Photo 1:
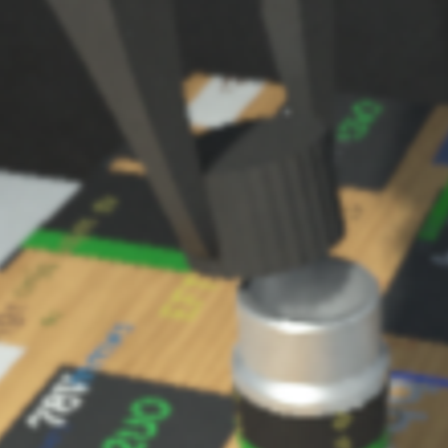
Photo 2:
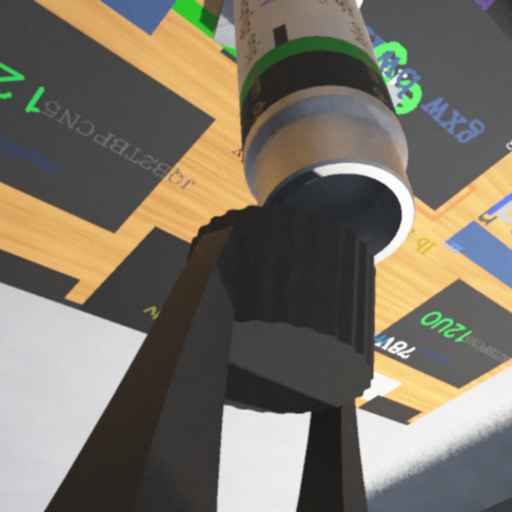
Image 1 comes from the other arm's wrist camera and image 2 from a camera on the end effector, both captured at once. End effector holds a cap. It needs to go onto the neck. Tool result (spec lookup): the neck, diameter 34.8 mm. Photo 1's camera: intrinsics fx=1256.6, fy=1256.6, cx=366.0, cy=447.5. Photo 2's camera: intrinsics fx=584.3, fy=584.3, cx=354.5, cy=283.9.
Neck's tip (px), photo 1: [308, 287]
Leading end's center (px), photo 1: [266, 244]
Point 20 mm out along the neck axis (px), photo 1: [305, 212]
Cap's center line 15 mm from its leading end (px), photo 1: [252, 186]
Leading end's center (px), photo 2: [283, 266]
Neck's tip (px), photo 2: [339, 224]
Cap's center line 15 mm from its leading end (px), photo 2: [276, 326]
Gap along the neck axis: 6 mm
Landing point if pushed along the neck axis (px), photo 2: [281, 245]
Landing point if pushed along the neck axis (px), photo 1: [267, 267]

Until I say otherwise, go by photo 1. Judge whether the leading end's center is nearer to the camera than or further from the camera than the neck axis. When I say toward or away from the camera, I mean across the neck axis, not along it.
Further

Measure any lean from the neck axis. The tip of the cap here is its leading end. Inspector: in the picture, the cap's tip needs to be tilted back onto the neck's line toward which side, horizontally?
Left

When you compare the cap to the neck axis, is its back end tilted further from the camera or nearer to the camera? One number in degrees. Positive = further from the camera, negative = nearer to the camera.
8

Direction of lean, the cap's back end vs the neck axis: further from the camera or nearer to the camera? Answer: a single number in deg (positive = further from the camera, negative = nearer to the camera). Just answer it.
8

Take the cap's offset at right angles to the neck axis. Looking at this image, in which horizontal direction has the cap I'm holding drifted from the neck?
To the left.

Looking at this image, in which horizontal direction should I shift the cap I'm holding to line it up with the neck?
To the right.

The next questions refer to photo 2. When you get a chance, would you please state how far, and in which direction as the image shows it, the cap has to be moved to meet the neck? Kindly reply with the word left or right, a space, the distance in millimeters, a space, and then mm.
right 13 mm

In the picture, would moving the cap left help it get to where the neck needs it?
No
